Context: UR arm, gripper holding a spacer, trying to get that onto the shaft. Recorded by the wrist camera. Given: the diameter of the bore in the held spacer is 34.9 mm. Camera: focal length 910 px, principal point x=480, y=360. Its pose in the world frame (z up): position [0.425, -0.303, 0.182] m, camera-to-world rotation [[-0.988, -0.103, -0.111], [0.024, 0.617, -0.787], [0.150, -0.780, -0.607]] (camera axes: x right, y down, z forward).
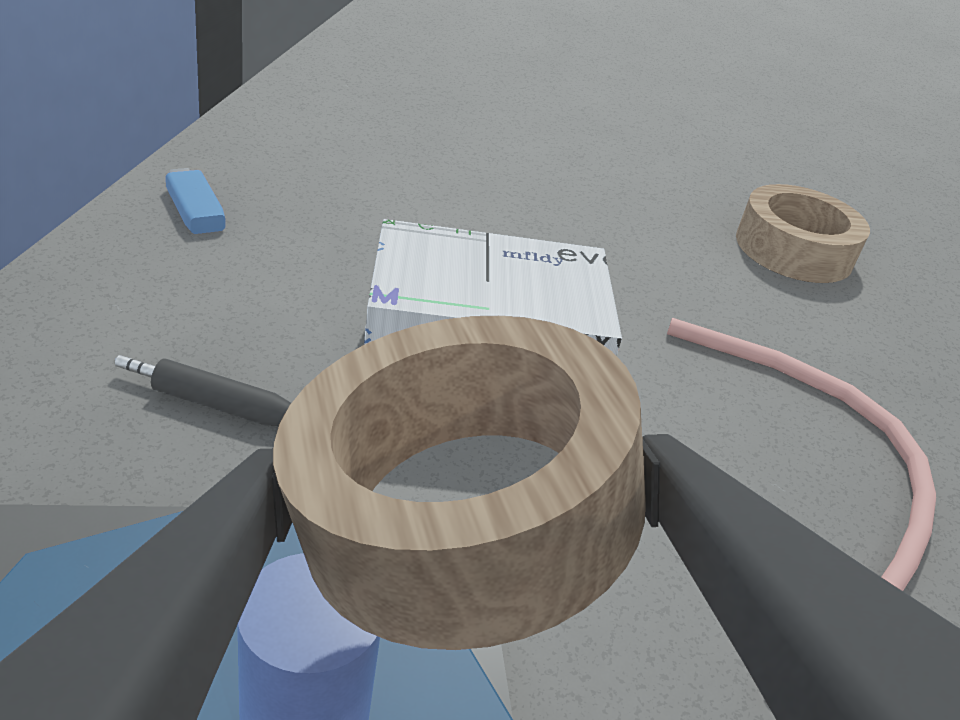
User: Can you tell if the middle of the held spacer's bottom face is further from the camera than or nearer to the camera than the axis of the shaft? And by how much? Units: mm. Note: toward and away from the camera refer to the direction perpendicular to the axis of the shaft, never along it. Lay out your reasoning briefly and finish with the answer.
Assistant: Bottom at x=473, y=510, shaft at x=311, y=609
Gap along the axis ≈ 31.4 mm
Pushed straight on, it lands at x=446, y=635
Its miss has a component of 10.2 px nearer to the camera
Scale that way ≈ 4.95 px/mm
Offset = 10.2 / 4.95 = 2.1 mm
Answer: 2.1 mm nearer
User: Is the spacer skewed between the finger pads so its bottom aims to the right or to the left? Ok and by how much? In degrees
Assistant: 8 deg right
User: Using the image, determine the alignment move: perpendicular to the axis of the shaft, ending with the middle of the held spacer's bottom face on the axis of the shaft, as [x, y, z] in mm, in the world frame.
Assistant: [23.4, -3.2, 0.0]
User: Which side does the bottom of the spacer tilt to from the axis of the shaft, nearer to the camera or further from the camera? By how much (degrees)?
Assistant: 3 deg nearer
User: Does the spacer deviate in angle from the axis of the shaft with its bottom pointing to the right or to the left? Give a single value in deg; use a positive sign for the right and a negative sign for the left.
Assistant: +17
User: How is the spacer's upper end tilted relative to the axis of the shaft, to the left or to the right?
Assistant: left
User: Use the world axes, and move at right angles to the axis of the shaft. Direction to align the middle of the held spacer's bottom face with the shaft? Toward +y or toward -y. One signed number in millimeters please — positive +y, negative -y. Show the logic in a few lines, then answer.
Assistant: Move to the right ≈ -23.5 mm, along [-1.00, 0.05, 0.00]
Move further from the camera ≈ 2.1 mm, along [-0.05, -1.00, 0.00]
y: -23.5 × 0.05 + 2.1 × -1.0 = -3.3 mm
Answer: -3.3
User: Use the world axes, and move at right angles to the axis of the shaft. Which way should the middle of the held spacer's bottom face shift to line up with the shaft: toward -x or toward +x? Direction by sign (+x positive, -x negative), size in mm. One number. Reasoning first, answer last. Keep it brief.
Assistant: Move to the right ≈ -23.5 mm, along [-1.00, 0.05, 0.00]
Move further from the camera ≈ 2.1 mm, along [-0.05, -1.00, 0.00]
x: -23.5 × -1.0 + 2.1 × -0.05 = 23.4 mm
Answer: +23.4
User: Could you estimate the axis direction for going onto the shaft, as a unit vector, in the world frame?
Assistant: [0.00, 0.00, -1.00]
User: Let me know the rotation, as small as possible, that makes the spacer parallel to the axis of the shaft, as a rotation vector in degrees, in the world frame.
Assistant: [-4, -17, 0]
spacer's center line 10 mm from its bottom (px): x=463, y=459
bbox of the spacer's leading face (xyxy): [306, 405, 645, 651]
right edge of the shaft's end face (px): x=382, y=617
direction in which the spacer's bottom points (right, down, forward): [0.14, 0.82, 0.56]
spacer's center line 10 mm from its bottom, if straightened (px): x=483, y=462
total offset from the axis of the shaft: 23.6 mm
